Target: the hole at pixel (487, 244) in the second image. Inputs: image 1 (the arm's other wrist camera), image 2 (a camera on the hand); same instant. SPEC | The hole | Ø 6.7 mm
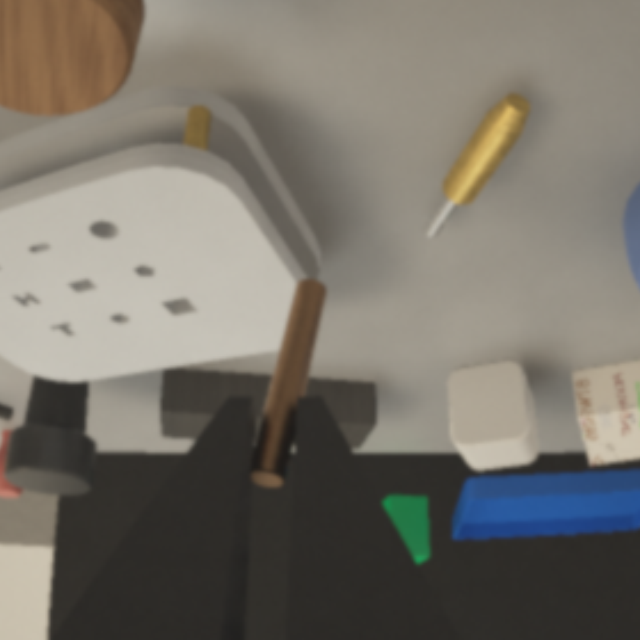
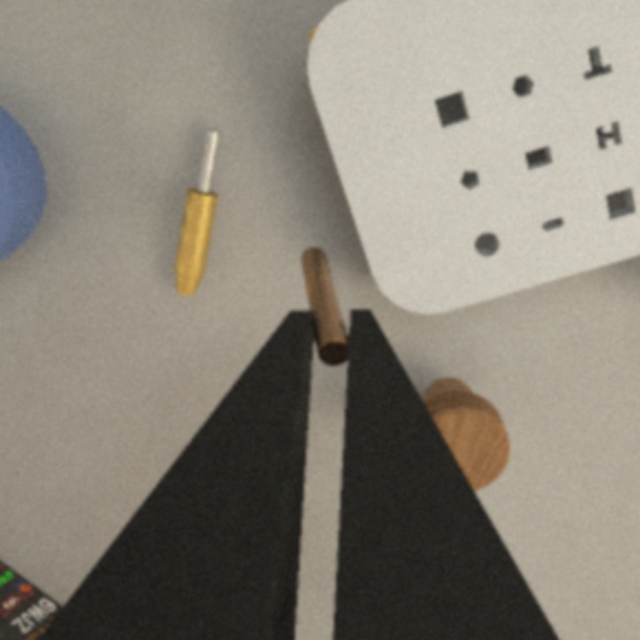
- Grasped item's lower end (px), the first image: (311, 287)
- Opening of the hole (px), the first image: (104, 230)
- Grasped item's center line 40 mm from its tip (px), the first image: (269, 466)
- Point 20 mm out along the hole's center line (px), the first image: (90, 310)
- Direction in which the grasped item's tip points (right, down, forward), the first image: [0.17, -0.85, 0.50]
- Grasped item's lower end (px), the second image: (313, 258)
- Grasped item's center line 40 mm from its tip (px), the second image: (333, 346)
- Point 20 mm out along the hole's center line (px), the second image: (501, 266)
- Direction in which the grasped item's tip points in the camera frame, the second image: [-0.18, -0.50, 0.85]
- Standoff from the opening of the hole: 15.4 mm
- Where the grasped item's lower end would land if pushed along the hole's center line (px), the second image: (318, 242)
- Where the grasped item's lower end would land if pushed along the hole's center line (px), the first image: (312, 225)
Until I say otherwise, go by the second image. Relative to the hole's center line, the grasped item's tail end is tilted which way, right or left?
Right
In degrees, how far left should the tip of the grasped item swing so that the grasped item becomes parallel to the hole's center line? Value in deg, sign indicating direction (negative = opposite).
-10
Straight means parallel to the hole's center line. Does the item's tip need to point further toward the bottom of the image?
Yes
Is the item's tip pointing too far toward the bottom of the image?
No
